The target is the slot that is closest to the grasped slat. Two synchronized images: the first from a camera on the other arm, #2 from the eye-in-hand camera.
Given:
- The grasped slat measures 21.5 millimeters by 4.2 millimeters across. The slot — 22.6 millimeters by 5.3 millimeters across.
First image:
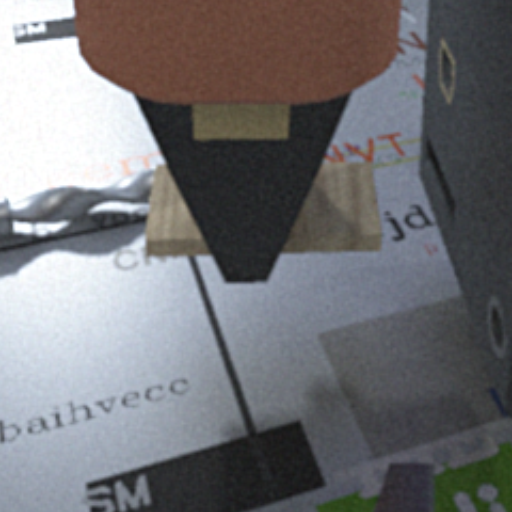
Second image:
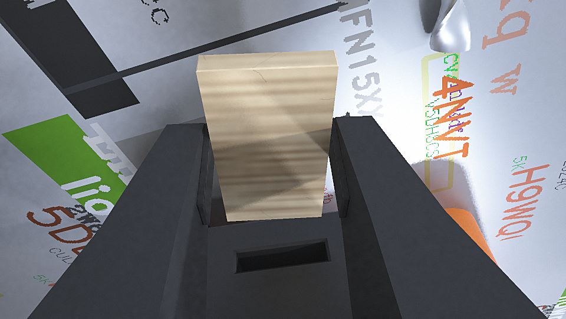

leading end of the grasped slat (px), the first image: [376, 204]
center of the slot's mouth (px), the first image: [439, 179]
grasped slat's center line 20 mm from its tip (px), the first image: [270, 206]
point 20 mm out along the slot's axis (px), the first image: [336, 189]
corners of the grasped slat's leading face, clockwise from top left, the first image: [371, 162], [382, 233], [381, 251], [370, 178]
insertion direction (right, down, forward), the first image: [0.97, -0.07, 0.21]
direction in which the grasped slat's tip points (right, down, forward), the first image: [0.99, 0.00, 0.17]
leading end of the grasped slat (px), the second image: [274, 211]
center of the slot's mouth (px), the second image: [281, 255]
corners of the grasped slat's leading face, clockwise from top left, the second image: [228, 206], [319, 202], [321, 217], [227, 221]
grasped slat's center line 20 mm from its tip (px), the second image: [271, 154]
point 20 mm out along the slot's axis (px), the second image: [272, 208]
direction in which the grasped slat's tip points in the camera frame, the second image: [0.01, 0.65, 0.76]
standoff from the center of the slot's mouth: 12.2 mm
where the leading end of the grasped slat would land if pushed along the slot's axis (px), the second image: [279, 239]
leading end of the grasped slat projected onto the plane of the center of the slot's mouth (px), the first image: [438, 198]

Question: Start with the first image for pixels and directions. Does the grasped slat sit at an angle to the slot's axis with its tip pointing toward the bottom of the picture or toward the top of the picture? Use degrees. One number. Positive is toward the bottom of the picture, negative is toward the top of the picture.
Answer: 4

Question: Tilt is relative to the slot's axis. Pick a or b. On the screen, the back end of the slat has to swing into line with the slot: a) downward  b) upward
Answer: a

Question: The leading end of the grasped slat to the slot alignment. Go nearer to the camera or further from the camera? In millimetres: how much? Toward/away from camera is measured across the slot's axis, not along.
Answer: 2.6 mm nearer

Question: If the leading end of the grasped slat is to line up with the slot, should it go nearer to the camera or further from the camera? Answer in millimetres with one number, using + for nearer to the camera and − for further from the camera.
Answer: 2.6

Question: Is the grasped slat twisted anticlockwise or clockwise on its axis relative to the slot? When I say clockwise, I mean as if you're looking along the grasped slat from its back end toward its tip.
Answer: clockwise

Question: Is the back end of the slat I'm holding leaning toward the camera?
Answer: No.

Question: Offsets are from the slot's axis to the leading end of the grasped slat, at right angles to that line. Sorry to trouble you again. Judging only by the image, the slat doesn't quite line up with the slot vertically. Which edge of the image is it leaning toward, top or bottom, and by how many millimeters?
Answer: Bottom, 3.6 mm

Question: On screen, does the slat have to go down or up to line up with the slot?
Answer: Up

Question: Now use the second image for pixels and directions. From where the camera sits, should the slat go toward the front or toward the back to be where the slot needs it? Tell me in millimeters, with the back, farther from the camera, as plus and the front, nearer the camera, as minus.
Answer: -4.5 mm

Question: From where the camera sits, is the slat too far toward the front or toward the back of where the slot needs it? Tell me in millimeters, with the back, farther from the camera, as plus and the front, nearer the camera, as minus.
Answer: +4.5 mm
